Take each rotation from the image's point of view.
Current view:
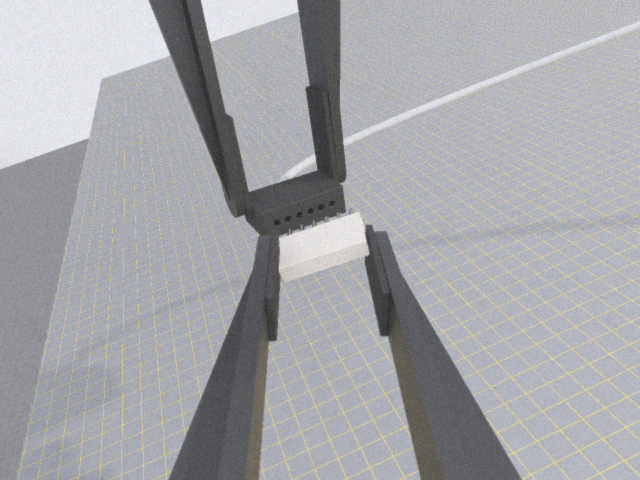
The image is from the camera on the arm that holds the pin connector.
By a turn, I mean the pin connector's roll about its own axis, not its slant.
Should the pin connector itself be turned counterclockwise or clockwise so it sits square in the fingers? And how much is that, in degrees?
18 deg clockwise
